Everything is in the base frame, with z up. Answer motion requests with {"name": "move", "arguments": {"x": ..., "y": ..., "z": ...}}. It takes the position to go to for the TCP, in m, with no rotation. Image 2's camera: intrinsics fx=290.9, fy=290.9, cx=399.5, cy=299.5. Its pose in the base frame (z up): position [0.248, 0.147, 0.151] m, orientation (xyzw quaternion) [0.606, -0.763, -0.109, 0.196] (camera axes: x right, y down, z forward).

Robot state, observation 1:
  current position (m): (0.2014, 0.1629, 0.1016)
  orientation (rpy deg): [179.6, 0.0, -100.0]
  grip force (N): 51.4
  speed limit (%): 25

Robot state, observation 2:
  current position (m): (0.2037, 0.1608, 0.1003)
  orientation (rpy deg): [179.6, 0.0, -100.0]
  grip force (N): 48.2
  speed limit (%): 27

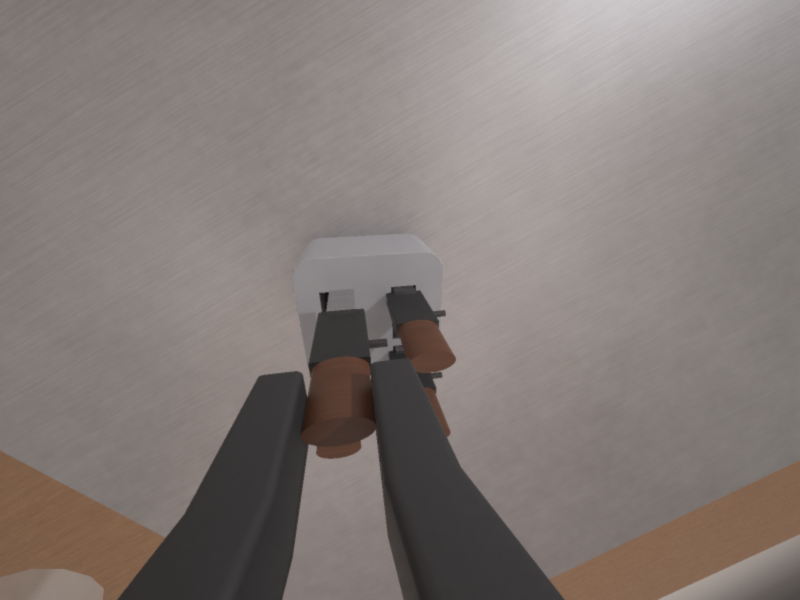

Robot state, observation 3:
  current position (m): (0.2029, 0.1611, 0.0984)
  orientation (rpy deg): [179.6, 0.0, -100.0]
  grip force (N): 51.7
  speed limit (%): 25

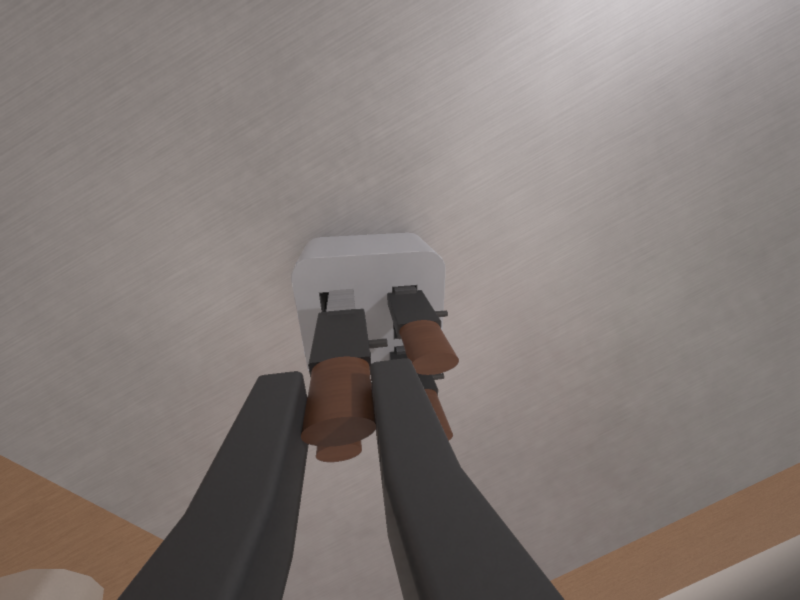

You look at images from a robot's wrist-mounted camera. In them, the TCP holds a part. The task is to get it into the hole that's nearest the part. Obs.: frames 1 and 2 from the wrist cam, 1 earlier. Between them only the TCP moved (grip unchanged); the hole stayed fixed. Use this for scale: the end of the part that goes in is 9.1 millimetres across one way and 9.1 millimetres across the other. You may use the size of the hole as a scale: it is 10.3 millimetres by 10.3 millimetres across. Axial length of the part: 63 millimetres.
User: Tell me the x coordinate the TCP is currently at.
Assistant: 0.2029 m

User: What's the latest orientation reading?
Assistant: [179.6, 0.0, -100.0]

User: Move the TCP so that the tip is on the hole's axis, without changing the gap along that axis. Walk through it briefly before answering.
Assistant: Now at (0.2029, 0.1611, 0.0984)
Move by (-0.0042, 0.0050, 0.0000)
x: 0.2029 - 0.0042 = 0.1987
y: 0.1611 + 0.0050 = 0.1661
z: 0.0984 + 0.0000 = 0.0984
So: {"name": "move", "arguments": {"x": 0.1987, "y": 0.1661, "z": 0.0984}}

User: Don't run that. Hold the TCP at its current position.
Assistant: {"name": "move", "arguments": {"x": 0.2029, "y": 0.1611, "z": 0.0984}}
